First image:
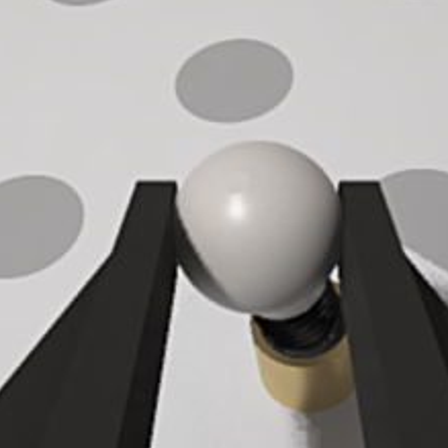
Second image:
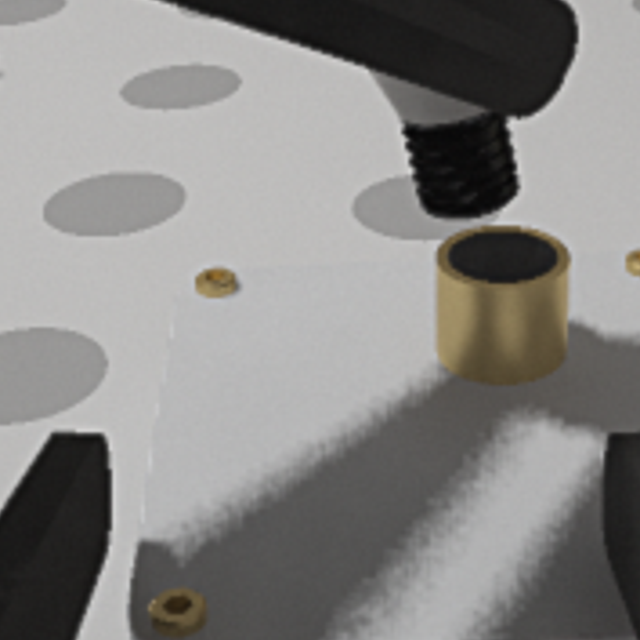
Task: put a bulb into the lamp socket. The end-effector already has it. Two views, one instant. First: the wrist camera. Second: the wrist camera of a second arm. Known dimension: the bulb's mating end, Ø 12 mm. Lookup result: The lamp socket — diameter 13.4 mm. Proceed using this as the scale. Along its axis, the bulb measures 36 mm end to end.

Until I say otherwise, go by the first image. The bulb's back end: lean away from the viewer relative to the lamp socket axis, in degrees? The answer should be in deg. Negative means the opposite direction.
-7
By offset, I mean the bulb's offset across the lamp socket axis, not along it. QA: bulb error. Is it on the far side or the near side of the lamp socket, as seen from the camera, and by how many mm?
Near side, 5.8 mm
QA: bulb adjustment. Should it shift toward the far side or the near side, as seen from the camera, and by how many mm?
Far side, 5.8 mm
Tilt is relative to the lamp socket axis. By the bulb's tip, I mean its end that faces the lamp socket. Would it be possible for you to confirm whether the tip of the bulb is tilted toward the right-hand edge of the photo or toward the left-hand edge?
It is tilted toward the right-hand edge.
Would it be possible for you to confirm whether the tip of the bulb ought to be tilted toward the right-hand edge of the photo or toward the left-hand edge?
It ought to be tilted toward the left-hand edge.
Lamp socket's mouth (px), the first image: [304, 319]
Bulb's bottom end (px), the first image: [300, 315]
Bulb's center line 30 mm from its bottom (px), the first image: [248, 207]
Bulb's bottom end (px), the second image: [470, 196]
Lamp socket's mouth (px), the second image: [502, 255]
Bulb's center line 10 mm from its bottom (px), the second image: [453, 117]
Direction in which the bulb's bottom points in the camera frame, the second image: [0.22, 0.83, 0.51]
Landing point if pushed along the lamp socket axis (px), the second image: [470, 273]
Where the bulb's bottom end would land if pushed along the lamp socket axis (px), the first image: [306, 353]
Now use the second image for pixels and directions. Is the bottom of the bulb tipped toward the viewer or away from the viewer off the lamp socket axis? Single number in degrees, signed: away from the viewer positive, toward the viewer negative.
1
